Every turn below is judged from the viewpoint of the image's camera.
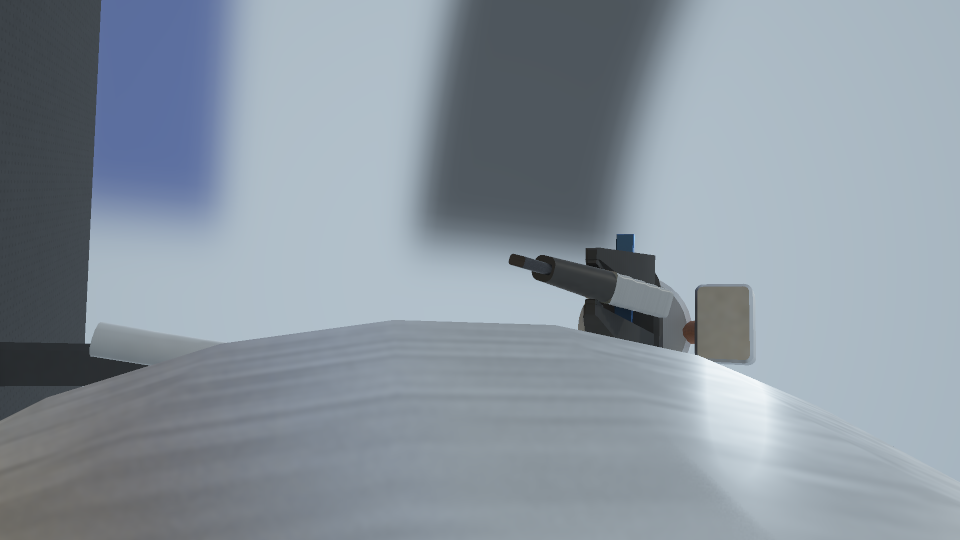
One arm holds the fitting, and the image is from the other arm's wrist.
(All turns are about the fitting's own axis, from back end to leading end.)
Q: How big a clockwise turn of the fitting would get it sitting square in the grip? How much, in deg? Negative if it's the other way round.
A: -16

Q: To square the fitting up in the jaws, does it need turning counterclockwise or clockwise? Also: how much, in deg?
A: Counterclockwise, 16°
